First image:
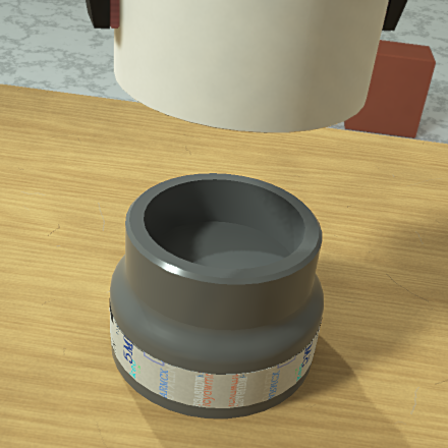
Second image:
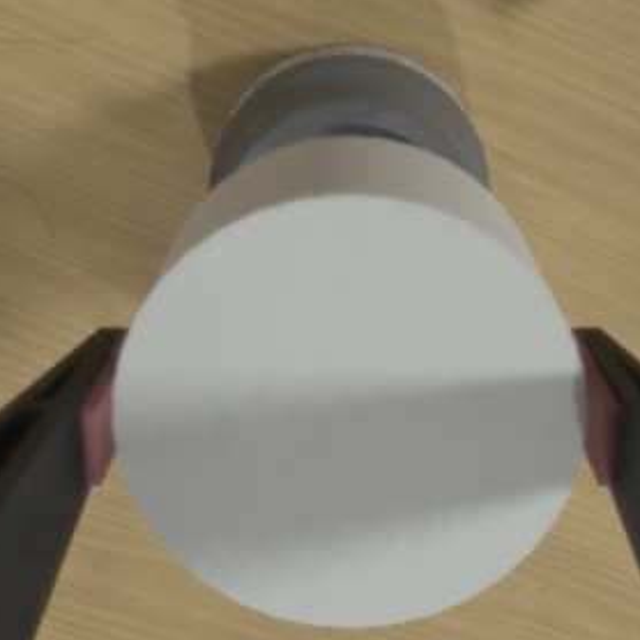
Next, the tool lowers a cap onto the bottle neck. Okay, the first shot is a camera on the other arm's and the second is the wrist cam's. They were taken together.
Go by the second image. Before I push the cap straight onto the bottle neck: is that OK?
Yes. It's lined up and straight, so guide it straight on.
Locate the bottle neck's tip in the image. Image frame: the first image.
[225, 219]
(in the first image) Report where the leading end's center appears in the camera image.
[241, 78]
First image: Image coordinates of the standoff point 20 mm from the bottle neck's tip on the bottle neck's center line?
[232, 146]
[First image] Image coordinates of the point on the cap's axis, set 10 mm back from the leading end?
[246, 31]
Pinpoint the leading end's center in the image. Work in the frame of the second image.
[349, 321]
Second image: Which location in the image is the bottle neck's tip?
[350, 232]
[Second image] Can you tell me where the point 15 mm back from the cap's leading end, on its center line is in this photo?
[349, 374]
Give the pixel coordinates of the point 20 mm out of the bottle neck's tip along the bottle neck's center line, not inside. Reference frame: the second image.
[351, 276]
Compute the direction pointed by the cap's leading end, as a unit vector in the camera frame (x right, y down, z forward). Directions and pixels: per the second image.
[0.00, -0.19, 0.98]
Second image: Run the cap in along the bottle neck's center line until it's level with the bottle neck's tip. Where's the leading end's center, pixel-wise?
[348, 232]
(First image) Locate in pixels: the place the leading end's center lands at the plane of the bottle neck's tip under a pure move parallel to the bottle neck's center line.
[227, 219]
